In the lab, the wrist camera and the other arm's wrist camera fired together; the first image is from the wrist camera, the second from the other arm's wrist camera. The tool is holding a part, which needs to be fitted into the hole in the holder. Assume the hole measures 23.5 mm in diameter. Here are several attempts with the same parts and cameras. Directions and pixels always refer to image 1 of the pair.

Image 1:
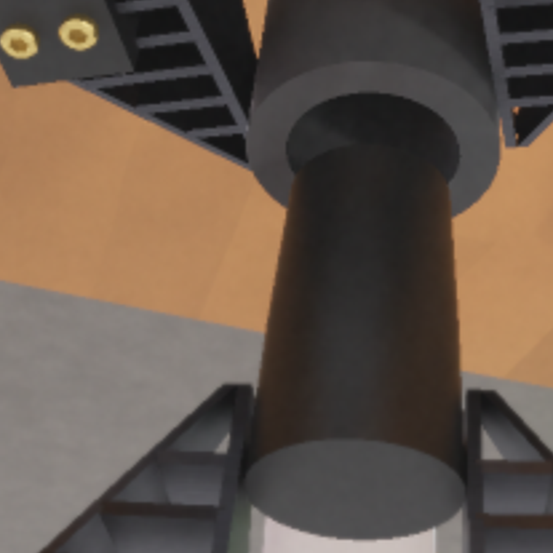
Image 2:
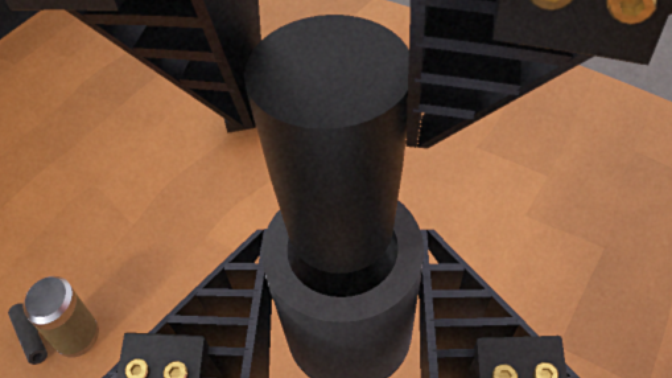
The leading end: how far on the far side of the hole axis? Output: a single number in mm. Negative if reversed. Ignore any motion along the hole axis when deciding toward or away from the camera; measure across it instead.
0
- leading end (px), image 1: [370, 198]
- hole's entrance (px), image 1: [372, 154]
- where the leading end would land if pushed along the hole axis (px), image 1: [372, 154]
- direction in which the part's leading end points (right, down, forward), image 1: [0.02, -0.81, 0.58]

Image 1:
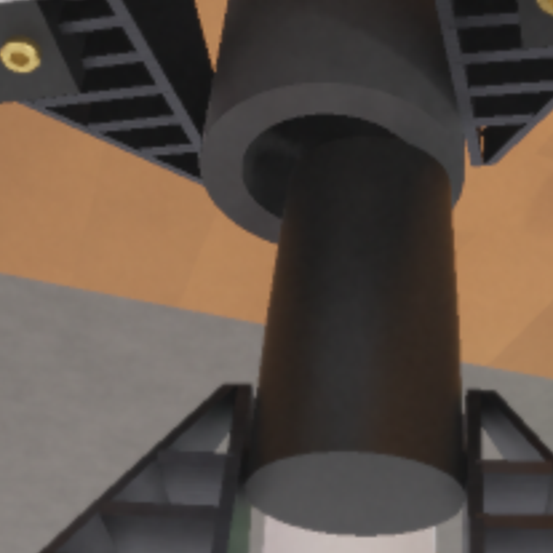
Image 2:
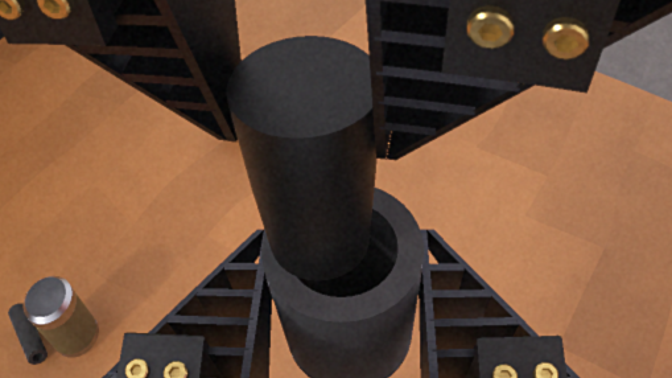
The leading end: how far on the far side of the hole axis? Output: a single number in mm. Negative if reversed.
0
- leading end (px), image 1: [369, 187]
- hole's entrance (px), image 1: [331, 175]
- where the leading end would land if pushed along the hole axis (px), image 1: [370, 180]
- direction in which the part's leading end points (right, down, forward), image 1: [0.02, -0.85, 0.52]

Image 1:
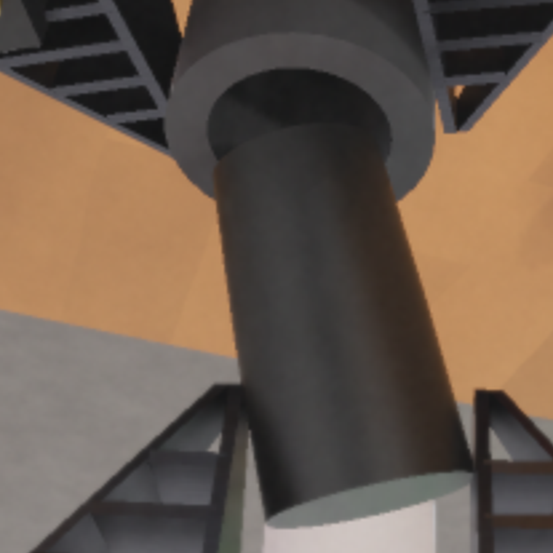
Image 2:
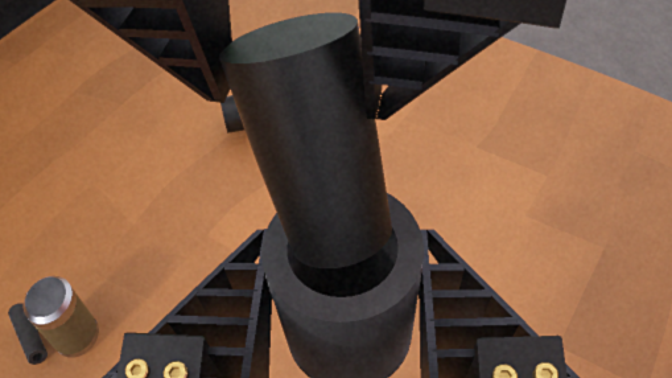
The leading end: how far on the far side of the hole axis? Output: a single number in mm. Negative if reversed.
0
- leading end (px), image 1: [295, 163]
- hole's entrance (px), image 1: [299, 137]
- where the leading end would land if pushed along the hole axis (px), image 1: [299, 137]
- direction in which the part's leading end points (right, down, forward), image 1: [-0.23, -0.93, 0.29]

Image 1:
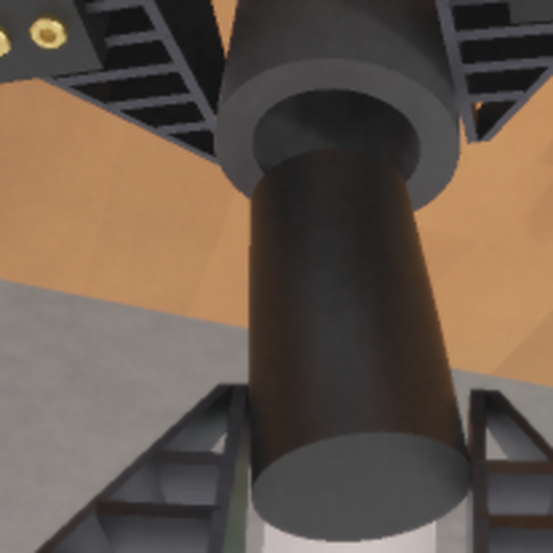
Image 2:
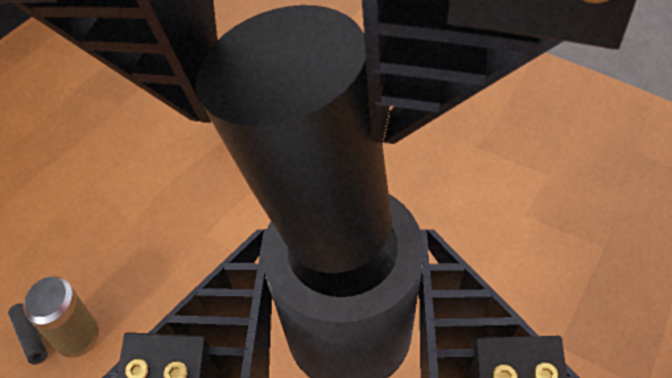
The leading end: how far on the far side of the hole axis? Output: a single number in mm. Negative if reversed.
-2
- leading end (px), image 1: [329, 204]
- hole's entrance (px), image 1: [336, 149]
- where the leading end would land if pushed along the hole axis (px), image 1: [335, 139]
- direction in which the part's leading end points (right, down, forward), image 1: [-0.13, -0.79, 0.60]

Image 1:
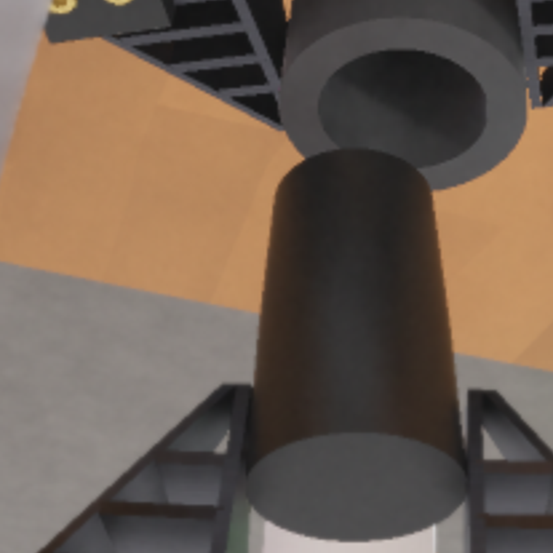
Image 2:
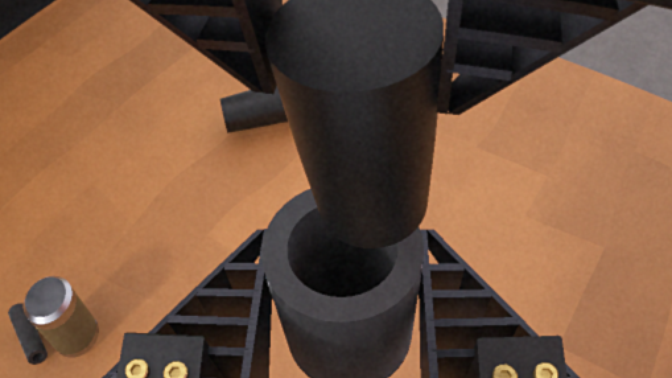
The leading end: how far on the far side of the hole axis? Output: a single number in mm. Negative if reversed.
3
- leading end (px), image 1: [353, 204]
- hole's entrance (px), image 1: [403, 112]
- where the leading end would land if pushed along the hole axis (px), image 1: [358, 124]
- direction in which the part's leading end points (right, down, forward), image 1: [-0.04, -0.79, 0.61]

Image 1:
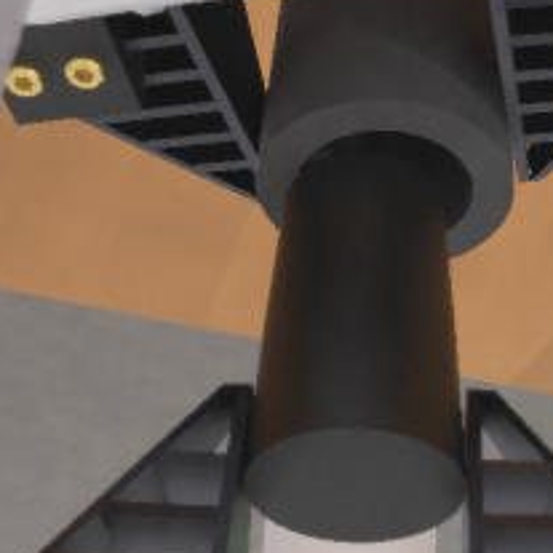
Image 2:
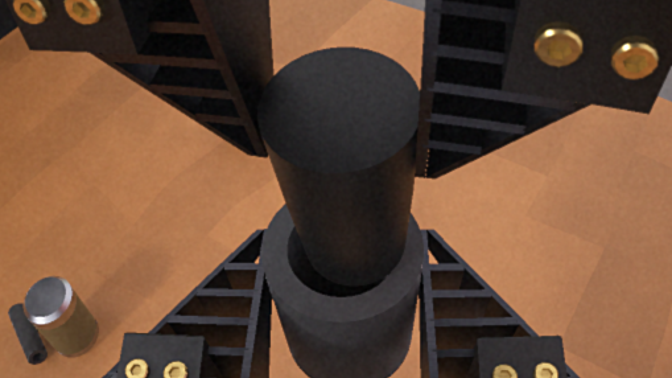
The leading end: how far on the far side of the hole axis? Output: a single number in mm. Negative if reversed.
1
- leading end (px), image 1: [364, 208]
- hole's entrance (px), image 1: [384, 191]
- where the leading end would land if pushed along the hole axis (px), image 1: [364, 195]
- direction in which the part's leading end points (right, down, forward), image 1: [0.00, -0.77, 0.64]
